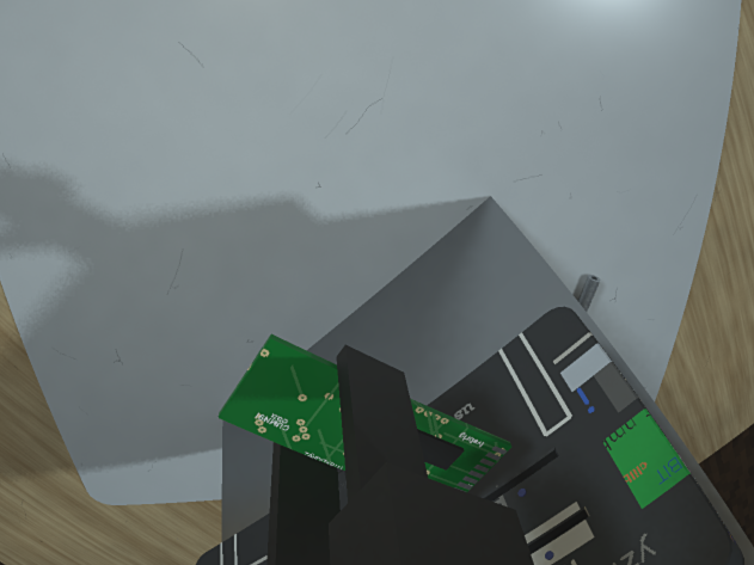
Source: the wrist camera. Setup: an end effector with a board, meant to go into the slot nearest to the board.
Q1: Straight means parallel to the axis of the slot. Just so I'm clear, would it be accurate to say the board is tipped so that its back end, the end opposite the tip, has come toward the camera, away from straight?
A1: No

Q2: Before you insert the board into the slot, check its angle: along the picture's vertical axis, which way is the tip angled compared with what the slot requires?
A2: Up

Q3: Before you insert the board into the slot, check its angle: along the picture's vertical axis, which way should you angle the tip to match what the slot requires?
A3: Down

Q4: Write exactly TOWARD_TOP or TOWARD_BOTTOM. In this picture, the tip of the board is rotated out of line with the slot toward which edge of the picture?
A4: TOWARD_TOP

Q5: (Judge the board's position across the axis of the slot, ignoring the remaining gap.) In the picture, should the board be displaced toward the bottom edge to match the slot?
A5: No

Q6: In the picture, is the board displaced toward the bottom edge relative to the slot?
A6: Yes
